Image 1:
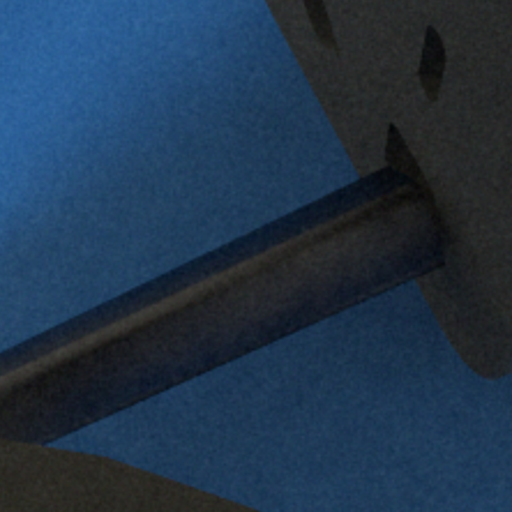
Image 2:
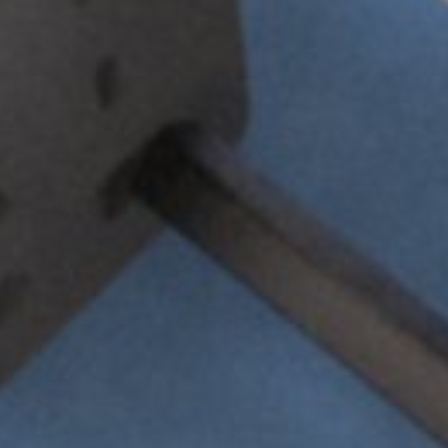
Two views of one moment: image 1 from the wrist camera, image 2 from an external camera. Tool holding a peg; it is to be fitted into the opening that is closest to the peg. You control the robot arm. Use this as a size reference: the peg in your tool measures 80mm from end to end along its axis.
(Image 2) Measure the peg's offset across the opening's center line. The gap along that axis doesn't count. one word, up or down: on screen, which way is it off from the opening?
up
